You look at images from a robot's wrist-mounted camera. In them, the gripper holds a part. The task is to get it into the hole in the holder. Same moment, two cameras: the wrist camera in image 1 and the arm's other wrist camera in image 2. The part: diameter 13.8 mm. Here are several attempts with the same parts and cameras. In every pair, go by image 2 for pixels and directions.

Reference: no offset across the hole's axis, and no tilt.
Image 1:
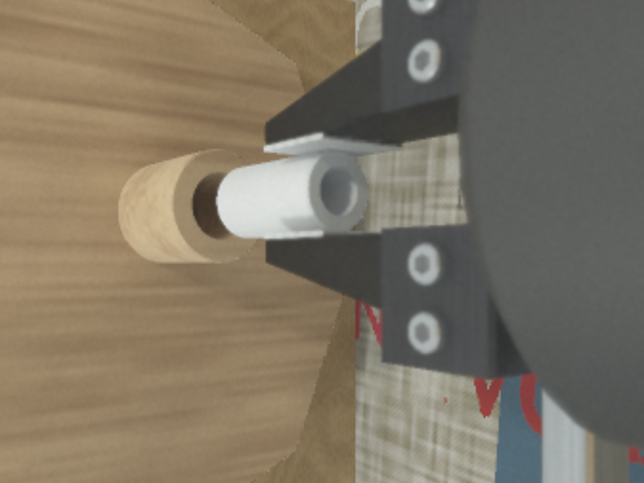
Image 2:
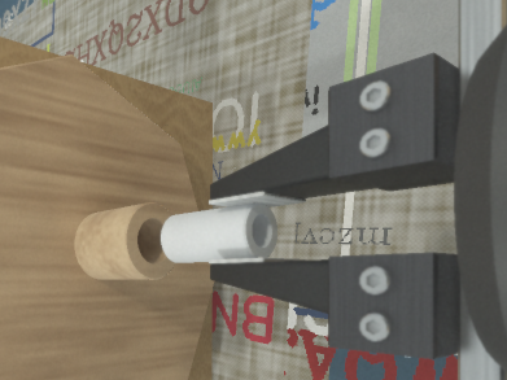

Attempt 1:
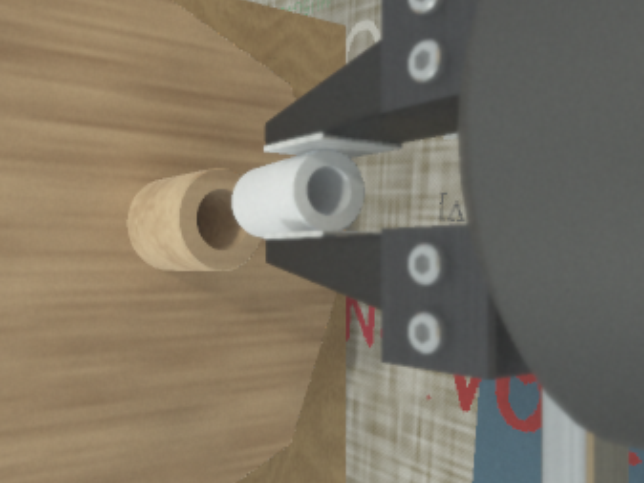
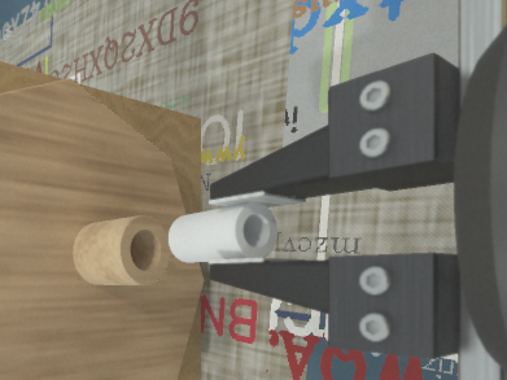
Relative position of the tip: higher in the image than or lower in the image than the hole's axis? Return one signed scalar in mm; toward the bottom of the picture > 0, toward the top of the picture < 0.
-3

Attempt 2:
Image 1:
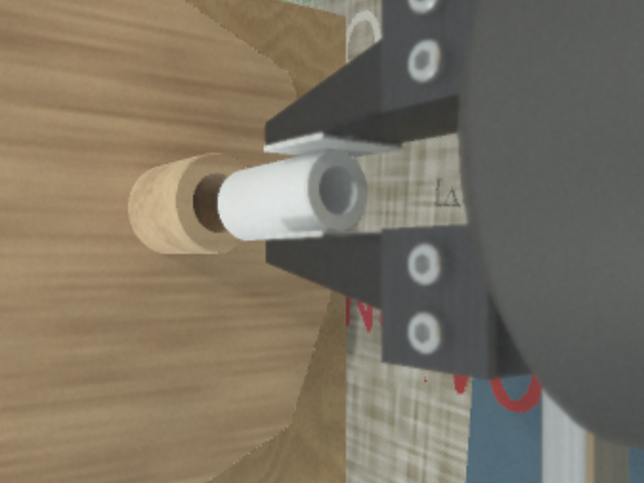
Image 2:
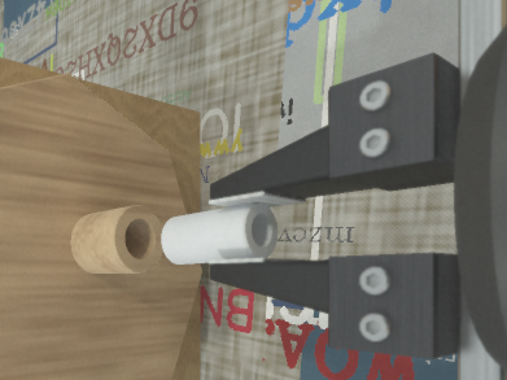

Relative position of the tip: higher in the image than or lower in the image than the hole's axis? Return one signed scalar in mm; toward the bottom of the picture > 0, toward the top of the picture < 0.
+2

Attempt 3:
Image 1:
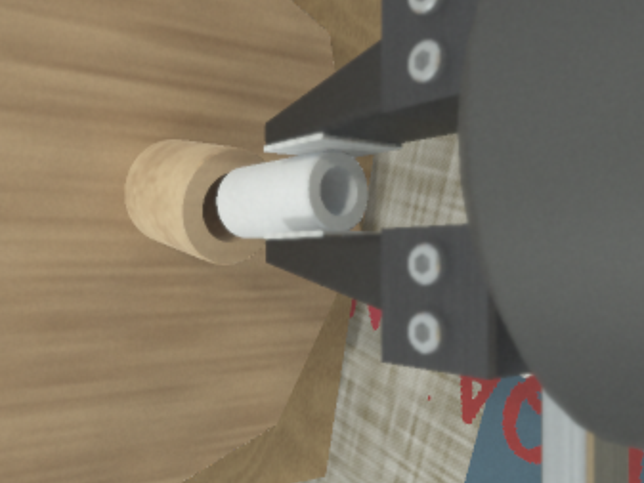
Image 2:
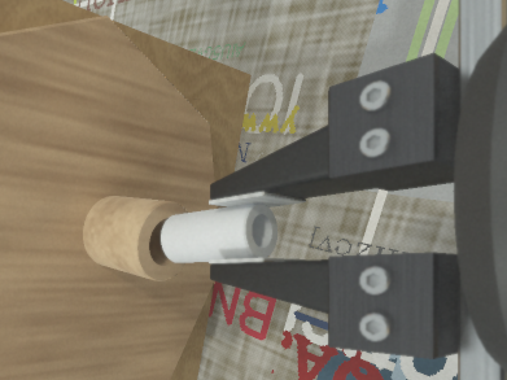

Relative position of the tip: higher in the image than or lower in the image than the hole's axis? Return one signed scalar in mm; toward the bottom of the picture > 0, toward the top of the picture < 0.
-2

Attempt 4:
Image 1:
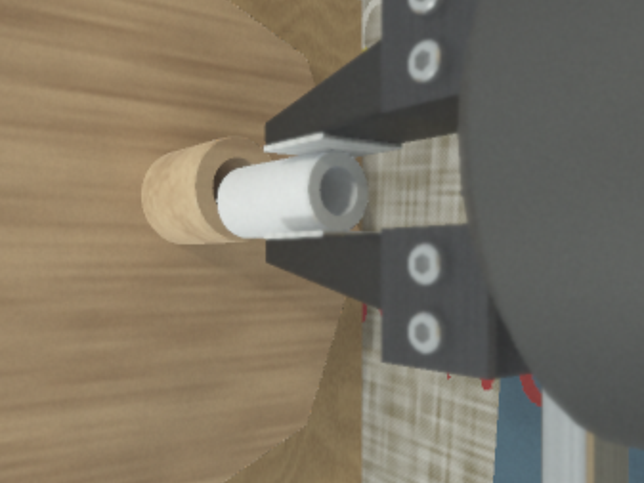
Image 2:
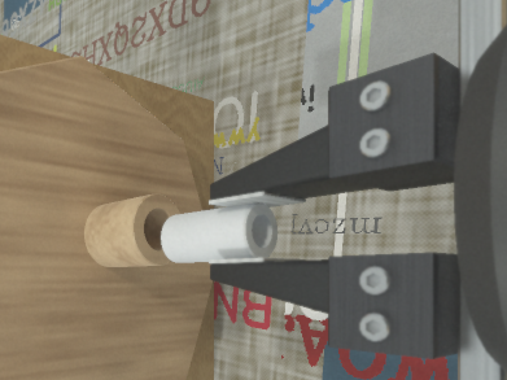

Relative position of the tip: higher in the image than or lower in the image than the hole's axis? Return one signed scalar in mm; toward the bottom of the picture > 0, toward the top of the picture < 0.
+3
